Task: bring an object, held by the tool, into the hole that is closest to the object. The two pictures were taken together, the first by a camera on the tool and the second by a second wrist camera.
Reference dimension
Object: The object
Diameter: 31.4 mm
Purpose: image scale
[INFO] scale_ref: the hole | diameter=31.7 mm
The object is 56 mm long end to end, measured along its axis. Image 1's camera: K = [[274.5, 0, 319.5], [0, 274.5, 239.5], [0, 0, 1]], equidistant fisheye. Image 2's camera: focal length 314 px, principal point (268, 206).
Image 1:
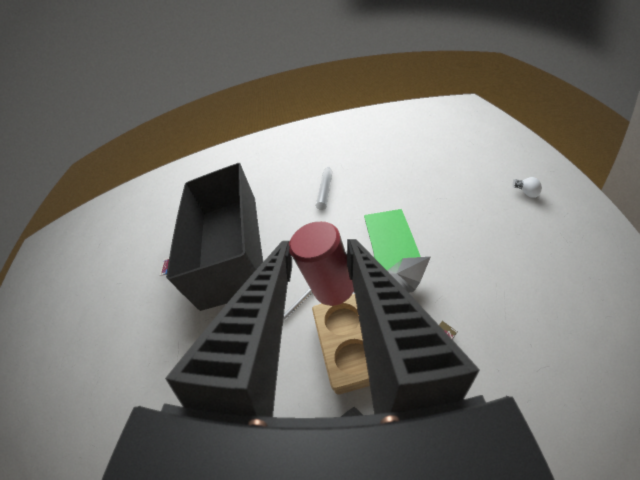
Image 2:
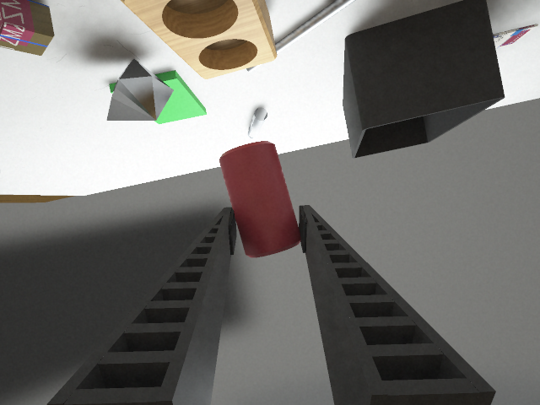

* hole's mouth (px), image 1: (342, 318)
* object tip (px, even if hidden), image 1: (334, 288)
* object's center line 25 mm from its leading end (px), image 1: (326, 268)
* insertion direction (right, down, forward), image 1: [0.17, 0.65, 0.74]
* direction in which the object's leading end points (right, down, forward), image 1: [0.26, 0.64, 0.72]
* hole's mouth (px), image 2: (228, 55)
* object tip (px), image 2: (246, 149)
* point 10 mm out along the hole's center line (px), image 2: (231, 74)
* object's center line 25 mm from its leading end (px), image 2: (258, 194)
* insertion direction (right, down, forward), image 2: [-0.18, -0.98, 0.01]
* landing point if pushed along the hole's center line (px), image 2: (228, 56)
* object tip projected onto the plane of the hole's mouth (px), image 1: (341, 317)
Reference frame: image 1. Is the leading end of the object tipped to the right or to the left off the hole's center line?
right
